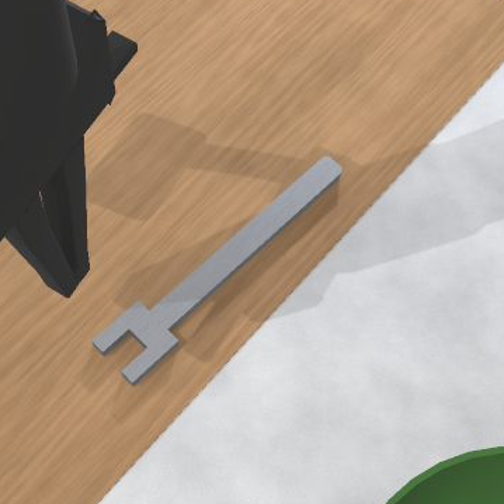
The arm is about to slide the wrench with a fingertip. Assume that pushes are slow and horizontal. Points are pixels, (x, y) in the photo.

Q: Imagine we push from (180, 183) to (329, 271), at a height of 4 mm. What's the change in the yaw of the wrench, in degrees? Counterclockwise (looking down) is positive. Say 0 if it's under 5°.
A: -35
